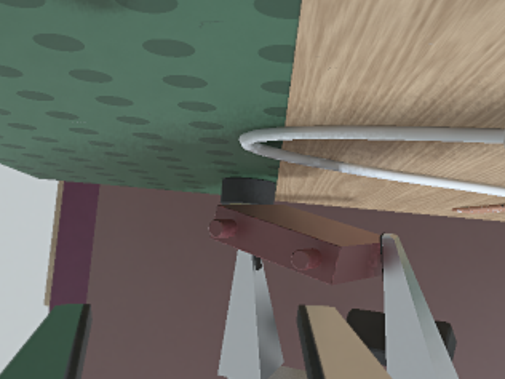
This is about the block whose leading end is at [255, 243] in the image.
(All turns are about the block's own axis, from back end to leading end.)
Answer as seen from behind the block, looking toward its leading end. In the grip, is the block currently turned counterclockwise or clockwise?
Counterclockwise
